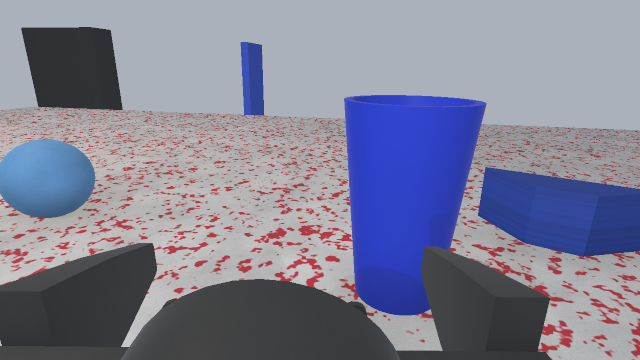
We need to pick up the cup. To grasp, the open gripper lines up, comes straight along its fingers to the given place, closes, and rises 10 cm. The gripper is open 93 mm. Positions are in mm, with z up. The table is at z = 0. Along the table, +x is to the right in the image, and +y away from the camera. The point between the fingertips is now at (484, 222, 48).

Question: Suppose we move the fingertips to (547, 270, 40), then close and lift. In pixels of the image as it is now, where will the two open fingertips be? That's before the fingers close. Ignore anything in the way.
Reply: (332, 222) and (523, 225)

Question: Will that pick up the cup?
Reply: Yes

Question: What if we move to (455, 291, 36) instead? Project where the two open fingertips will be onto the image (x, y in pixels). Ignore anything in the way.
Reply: (161, 211) and (332, 213)

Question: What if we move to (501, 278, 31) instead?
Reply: (240, 233) and (421, 235)

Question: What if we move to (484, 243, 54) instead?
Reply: (176, 217) and (409, 220)

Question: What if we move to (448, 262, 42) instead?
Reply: (117, 224) and (319, 226)

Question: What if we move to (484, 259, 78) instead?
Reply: (185, 149) and (405, 152)

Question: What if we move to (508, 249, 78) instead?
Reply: (237, 157) and (472, 160)

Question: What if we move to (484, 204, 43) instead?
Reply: (132, 301) and (436, 305)

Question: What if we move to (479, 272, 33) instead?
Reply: (194, 234) and (381, 236)
